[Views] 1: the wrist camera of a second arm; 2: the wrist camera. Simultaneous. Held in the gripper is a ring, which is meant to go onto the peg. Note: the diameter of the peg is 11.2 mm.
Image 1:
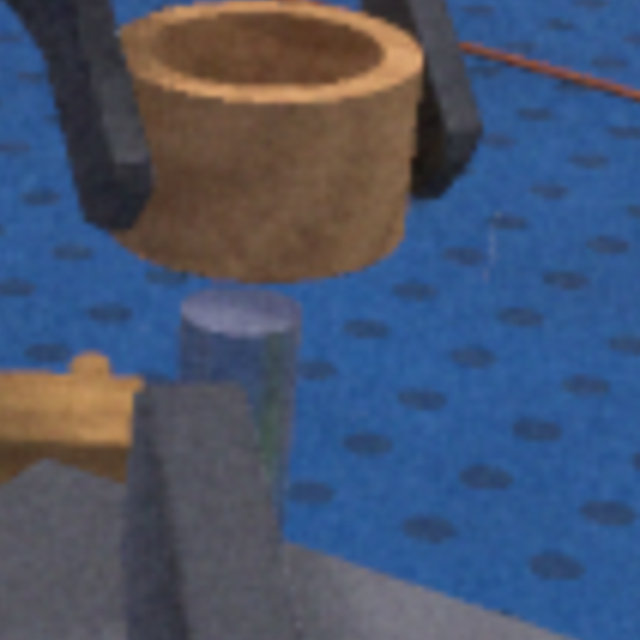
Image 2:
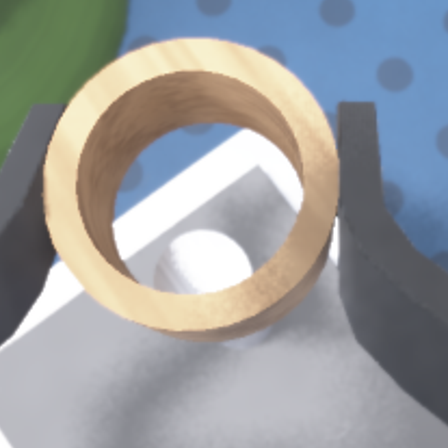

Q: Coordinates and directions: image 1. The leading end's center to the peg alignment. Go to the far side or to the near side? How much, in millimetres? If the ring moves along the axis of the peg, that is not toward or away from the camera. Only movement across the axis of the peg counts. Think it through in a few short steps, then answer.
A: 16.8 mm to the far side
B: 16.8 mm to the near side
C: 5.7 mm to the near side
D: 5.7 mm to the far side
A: Leading end at x=252, y=224, peg at x=241, y=309
Gap along the axis ≈ 10.7 mm
Pushed straight on, it lands at x=244, y=335
Its miss has a component of 25.7 px to the near side
Scale that way ≈ 4.5 px/mm
Offset = 25.7 / 4.5 = 5.7 mm
So: D
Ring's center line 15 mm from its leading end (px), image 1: x=264, y=58
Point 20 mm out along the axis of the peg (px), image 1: x=257, y=100
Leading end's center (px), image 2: x=208, y=215
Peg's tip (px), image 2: x=202, y=280
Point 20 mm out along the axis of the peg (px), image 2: x=174, y=253
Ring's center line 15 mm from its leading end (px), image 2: x=189, y=181
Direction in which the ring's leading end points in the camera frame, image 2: [-0.01, 0.23, 0.97]
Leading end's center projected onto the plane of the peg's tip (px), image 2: x=219, y=233
